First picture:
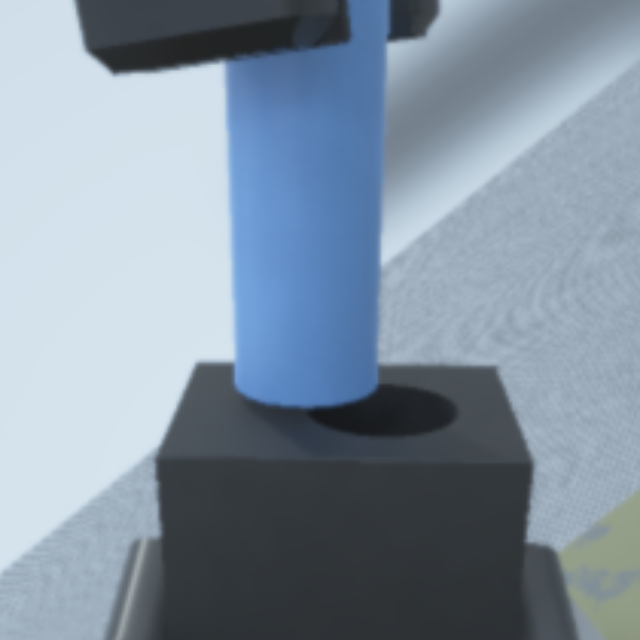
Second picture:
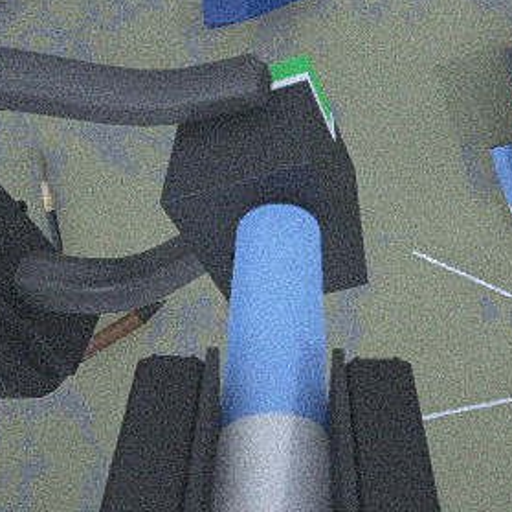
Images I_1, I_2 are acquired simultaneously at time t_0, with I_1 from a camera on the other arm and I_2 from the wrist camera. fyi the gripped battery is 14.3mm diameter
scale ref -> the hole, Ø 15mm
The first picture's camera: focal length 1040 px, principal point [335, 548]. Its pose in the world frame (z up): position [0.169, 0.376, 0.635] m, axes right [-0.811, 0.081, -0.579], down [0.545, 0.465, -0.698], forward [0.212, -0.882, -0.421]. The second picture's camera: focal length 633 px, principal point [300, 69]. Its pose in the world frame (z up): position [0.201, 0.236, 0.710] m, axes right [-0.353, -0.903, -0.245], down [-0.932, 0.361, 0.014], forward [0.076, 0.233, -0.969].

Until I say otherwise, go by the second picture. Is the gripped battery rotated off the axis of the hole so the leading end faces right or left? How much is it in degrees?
0.0 degrees

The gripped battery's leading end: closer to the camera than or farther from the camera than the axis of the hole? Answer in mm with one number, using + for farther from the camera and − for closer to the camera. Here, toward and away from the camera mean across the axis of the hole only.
-8.6

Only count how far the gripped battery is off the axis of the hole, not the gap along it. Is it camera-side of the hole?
Yes.
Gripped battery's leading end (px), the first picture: [306, 385]
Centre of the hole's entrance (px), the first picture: [382, 409]
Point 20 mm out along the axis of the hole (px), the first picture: [389, 195]
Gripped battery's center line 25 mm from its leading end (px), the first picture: [305, 118]
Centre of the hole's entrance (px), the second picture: [272, 260]
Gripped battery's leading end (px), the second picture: [278, 231]
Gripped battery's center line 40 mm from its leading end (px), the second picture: [272, 486]
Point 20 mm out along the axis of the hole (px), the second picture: [268, 364]
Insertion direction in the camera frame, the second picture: [-0.01, -0.56, 0.83]
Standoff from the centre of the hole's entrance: 0.8 mm
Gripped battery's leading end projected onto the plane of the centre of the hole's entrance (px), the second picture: [278, 227]
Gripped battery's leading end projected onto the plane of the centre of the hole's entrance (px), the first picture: [306, 393]

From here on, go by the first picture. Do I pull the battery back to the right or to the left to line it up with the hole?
right

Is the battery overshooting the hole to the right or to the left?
left
